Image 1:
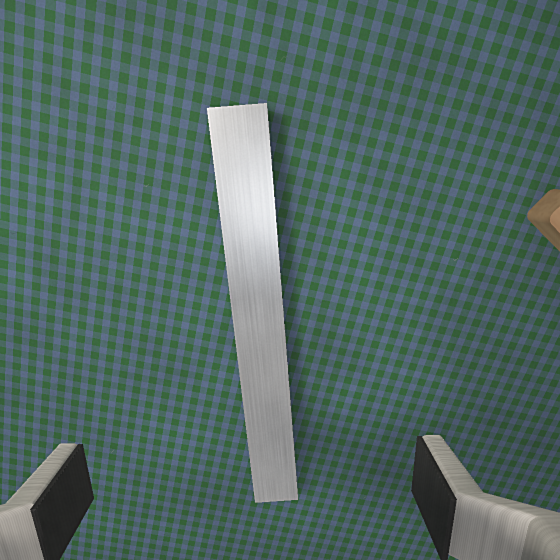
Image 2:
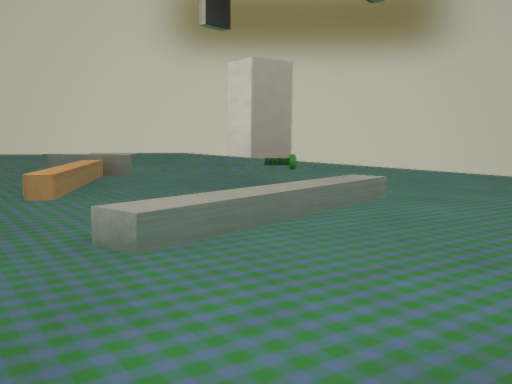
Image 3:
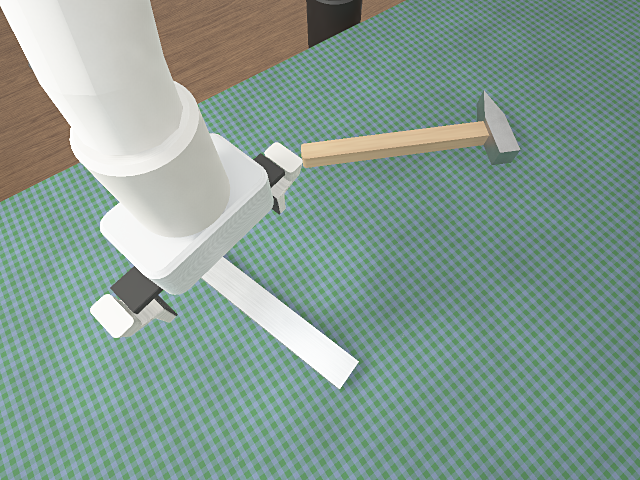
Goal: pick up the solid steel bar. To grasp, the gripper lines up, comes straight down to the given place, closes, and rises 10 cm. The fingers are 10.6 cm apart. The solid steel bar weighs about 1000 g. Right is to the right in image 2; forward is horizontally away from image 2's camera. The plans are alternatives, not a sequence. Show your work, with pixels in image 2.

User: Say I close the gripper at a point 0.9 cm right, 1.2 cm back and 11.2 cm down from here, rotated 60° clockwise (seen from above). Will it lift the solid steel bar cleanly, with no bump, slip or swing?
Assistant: Open fingertips: [283, 216] and [302, 192]
Their height above the table: 0.9 cm
Way in: a finger hits the solid steel bar at [296, 181].
Answer: No

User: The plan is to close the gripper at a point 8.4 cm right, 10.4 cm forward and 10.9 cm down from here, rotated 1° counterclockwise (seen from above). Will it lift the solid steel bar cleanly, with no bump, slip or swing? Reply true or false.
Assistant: Open fingertips: [319, 177] and [437, 185]
Their height above the table: 1.2 cm
Way in: clear.
The fingers overlap it by 0.5 cm from their tips.
Width at the pads: 3.0 cm
Once gripped, the pads press on it head-on.
Weight: about 1000 g
Center of mass: [283, 200], 12.5 cm horizontally from the middle of where it's gripped
That's more twist than the pads can resist.
Answer: false

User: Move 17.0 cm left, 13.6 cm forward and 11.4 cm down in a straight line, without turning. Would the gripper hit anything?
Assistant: Path of the gripper's tip: [282, 14] to [83, 180]
Height above the table: 12.1 cm to 0.7 cm
After 22.1 cm, a finger hits the hammer at [76, 165].
Answer: Yes

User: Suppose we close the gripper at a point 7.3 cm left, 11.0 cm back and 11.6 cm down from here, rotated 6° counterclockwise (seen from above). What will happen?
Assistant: Open fingertips: [35, 227] and [212, 262]
Their height above the table: 0.5 cm
Way in: clear.
The fingers overlap it by 1.2 cm from their tips.
Width at the pads: 3.0 cm
Once gripped, the pads press on it head-on.
Weight: about 1000 g
Center of mass: [283, 200], 12.7 cm horizontally from the middle of where it's gripped
That's more twist than the pads can resist.
Answer: It swings in the fingers, since they grip too far from its center of mass.

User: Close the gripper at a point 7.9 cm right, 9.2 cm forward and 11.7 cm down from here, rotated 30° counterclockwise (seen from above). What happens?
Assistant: Open fingertips: [305, 190] and [439, 194]
Their height above the table: 0.4 cm
Way in: clear.
The fingers overlap it by 1.3 cm from their tips.
Width at the pads: 3.9 cm
Once gripped, the pads press on it about 15° from head-on.
Weight: about 1000 g
Center of mass: [283, 200], 11.6 cm horizontally from the middle of where it's gripped
That's more twist than the pads can resist.
Answer: It swings in the fingers, since they grip too far from its center of mass.
